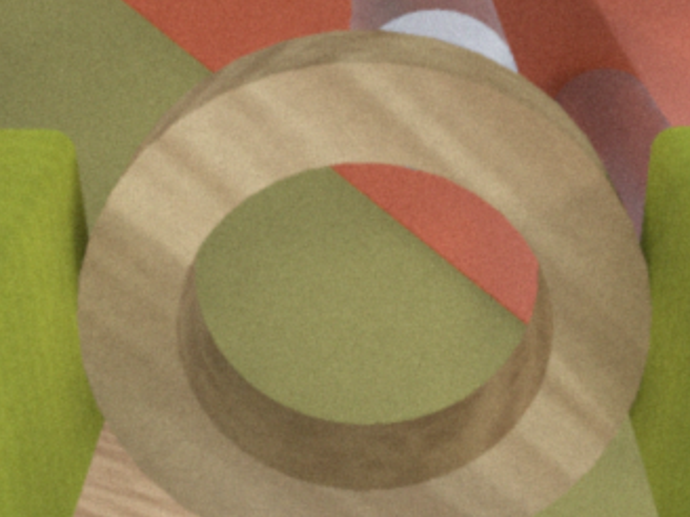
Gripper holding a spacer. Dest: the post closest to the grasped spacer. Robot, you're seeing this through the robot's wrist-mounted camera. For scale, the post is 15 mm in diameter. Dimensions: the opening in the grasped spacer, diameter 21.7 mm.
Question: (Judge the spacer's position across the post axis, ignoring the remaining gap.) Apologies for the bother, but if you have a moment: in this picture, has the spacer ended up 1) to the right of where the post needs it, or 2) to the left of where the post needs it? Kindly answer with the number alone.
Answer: 2
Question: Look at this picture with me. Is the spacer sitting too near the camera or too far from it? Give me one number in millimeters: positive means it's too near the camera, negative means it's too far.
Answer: -1 mm
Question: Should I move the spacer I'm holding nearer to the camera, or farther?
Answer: I should move it nearer.
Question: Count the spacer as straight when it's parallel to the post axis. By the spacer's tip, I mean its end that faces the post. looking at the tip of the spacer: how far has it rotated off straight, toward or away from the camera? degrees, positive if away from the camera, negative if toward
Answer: +2.4°
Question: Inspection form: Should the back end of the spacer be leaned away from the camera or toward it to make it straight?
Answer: The back end should be leaned 2.4° away from the camera.
